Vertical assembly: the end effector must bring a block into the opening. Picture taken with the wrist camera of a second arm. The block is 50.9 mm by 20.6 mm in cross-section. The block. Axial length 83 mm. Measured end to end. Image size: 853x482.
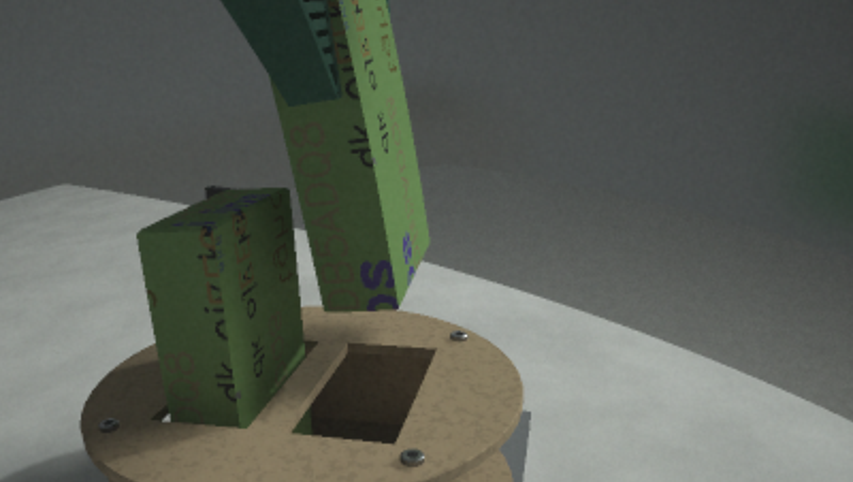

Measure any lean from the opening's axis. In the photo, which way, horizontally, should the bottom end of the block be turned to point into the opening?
Left
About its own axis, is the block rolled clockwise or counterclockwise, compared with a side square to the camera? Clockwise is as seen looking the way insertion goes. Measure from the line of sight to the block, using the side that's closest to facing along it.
clockwise
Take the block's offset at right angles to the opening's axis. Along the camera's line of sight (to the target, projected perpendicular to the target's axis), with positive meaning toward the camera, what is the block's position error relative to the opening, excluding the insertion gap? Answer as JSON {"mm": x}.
{"mm": -28}
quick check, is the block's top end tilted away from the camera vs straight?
no
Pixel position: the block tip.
(382, 276)
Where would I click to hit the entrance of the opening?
(367, 385)
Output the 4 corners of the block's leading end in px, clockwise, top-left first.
(370, 249), (427, 246), (396, 310), (328, 312)
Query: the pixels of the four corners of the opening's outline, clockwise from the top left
(347, 342), (436, 349), (394, 444), (281, 432)
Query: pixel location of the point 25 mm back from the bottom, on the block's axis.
(367, 195)
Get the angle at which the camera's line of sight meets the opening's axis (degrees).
65 degrees
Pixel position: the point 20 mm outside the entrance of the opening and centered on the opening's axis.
(364, 316)
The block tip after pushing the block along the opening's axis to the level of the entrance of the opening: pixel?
(385, 346)
